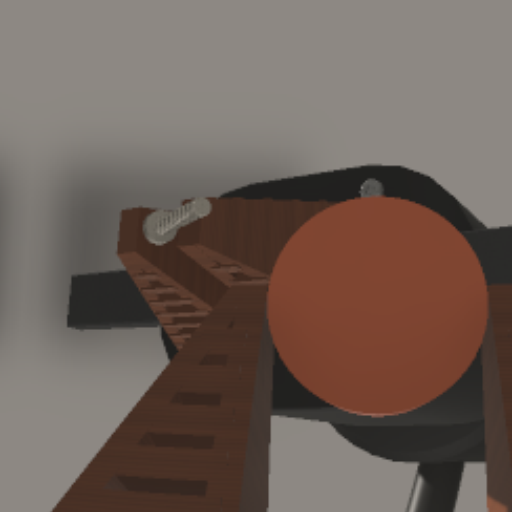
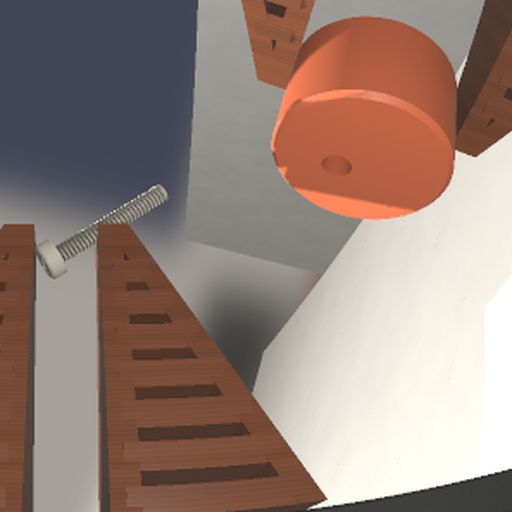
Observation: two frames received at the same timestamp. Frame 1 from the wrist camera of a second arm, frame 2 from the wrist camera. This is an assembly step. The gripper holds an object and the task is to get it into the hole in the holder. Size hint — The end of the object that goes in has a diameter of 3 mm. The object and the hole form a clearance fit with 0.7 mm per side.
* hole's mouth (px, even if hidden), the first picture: (355, 307)
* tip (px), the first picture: (202, 206)
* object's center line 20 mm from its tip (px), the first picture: (161, 226)
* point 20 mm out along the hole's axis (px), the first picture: (359, 326)
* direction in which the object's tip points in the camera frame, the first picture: [0.55, -0.20, -0.81]
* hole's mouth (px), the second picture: (336, 165)
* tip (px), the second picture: (162, 192)
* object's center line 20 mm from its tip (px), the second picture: (55, 257)
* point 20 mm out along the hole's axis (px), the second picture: (307, 288)
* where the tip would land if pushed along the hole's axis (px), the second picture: (169, 175)
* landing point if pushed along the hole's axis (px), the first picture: (197, 199)
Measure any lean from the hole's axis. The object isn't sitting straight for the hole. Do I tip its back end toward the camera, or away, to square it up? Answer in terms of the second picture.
Toward
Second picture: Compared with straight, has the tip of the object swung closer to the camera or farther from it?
closer
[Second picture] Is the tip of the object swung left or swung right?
It's swung right.
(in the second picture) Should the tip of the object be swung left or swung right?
It should be swung left.
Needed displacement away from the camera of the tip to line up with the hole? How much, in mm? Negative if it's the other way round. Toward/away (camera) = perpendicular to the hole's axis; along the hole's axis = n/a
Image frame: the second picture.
-15.0
